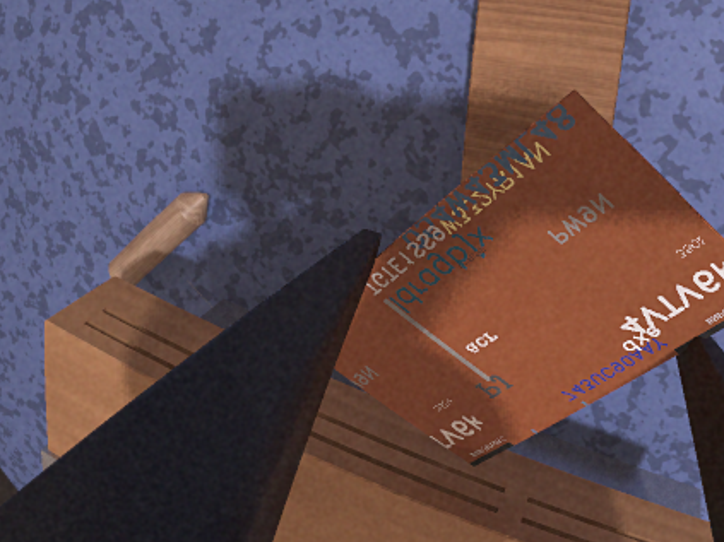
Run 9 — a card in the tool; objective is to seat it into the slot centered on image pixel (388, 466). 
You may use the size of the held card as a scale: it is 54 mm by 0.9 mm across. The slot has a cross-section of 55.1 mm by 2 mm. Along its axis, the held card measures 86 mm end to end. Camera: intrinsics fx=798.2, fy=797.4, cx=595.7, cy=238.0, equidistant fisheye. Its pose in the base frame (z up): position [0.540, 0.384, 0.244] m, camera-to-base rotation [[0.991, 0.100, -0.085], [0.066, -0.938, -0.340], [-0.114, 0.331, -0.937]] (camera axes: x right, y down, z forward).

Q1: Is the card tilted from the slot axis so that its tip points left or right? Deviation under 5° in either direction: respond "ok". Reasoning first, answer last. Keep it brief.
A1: Tip at (385, 404)
50 mm back along its center line: (537, 301)
If it were straight, that would be at (442, 207)
The difference has a component of 115.9 px right
At about 5.18 px/mm, that's 115.9 / 5.18 = 22.4 mm
Its back end leans asin(22.4 / 50) = 27° that way, so its tip points left
Final answer: Left

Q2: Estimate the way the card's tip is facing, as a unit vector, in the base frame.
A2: [-0.71, -0.68, -0.18]

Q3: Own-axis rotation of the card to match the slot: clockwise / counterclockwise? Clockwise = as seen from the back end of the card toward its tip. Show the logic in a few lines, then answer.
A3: Across its tip, its midline runs from (294, 338) to (469, 462)
Matched to the slot, that would run from (304, 324) to (463, 478)
So it's rolled about 11° counterclockwise
Final answer: Clockwise

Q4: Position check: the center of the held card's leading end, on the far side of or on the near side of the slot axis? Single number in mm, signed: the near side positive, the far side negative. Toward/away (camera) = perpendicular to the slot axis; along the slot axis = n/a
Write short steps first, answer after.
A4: Tip at (385, 404), slot at (388, 466)
Gap along the axis ≈ 15.6 mm
Pushed straight in, it lands at (371, 454)
Its miss has a component of 7.1 px to the far side
Scale that way ≈ 2.72 px/mm
Offset = 7.1 / 2.72 = 2.6 mm
Final answer: -2.6

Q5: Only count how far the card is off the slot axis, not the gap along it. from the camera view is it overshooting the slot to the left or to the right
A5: to the left

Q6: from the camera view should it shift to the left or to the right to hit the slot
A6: to the right

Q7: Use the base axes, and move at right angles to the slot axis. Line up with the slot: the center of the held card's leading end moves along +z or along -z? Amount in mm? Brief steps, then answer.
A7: Move right ≈ 4.5 mm, along [0.94, -0.28, -0.18]
Move to the far side ≈ -2.6 mm, along [-0.17, 0.05, -0.98]
z: 4.5 × -0.18 + -2.6 × -0.98 = 1.7 mm
Final answer: 1.7 mm +z

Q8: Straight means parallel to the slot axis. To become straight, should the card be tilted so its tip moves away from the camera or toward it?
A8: It should be tilted so its tip moves toward the camera.

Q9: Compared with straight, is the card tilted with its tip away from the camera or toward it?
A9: It's tilted with its tip away from the camera.

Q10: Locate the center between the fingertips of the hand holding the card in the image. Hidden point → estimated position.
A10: (533, 294)

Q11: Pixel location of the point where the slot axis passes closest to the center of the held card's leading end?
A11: (402, 416)
